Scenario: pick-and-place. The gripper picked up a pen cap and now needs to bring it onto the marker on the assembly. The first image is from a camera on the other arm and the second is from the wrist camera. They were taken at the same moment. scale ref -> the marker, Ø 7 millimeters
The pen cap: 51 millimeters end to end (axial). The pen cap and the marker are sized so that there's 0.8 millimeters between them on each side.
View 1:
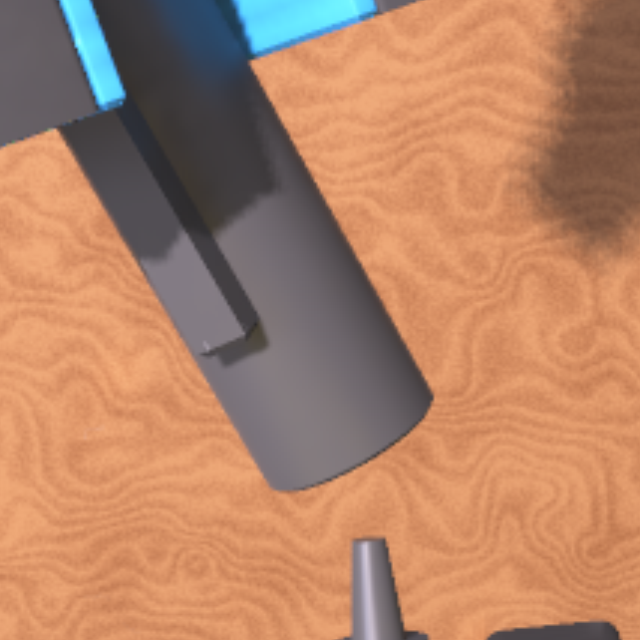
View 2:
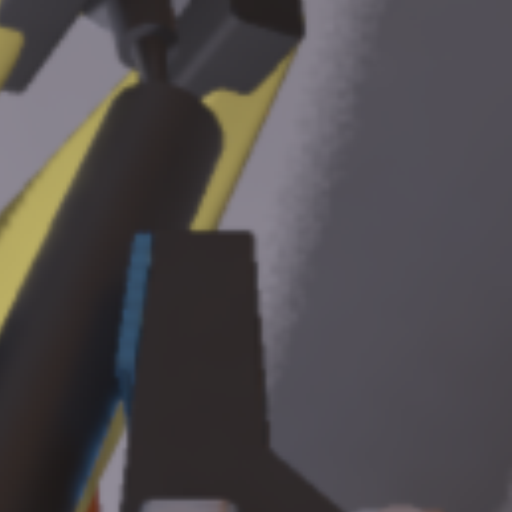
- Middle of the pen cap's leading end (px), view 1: (352, 442)
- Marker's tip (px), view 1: (368, 539)
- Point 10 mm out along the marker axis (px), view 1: (353, 376)
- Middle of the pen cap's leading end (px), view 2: (166, 128)
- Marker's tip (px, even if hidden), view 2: (157, 91)
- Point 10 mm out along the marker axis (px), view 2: (173, 163)
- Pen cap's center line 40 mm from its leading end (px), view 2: (22, 449)
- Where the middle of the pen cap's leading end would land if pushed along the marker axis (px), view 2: (156, 85)
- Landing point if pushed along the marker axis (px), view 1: (362, 538)
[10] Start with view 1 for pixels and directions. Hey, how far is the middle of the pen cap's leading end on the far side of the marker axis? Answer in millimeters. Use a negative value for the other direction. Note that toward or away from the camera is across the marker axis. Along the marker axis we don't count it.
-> 0.6
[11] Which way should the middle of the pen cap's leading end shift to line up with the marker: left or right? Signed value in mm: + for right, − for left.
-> 0.4
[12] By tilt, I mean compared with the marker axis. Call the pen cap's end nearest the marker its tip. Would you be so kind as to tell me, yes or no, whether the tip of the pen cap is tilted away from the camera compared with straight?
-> Yes
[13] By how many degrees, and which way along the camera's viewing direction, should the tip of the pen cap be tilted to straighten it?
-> 10° toward the camera
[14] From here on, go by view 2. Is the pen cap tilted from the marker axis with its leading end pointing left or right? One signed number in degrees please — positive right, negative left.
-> 25
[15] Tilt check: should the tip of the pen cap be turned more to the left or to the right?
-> left
